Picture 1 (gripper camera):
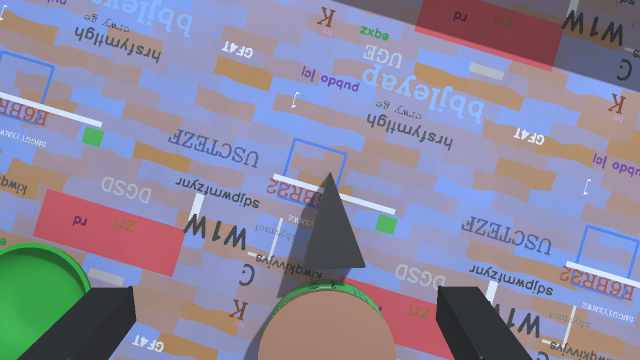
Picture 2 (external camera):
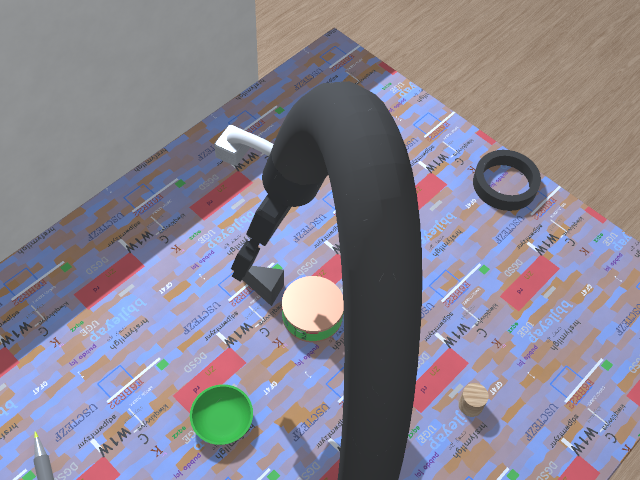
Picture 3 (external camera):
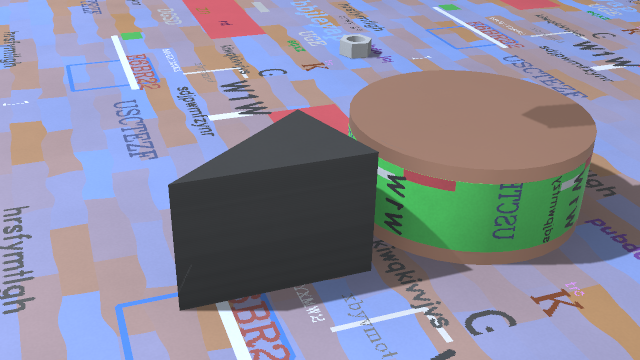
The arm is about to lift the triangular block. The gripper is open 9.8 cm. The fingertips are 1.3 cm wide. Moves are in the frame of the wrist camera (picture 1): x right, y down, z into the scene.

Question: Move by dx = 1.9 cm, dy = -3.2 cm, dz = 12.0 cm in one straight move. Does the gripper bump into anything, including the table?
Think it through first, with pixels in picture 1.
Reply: Path of the gripper's tip: [286, 303] to [333, 193]
Height above the table: 16.0 cm to 4.1 cm
Nothing is in the way.
Answer: No

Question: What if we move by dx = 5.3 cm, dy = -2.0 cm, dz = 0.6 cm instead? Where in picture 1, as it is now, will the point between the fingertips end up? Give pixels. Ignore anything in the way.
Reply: [442, 238]

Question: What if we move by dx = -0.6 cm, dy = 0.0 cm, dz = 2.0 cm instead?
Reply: [275, 287]

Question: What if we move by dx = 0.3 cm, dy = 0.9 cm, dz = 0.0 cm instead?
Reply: [296, 330]

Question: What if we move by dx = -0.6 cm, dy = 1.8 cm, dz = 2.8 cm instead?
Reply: [277, 327]
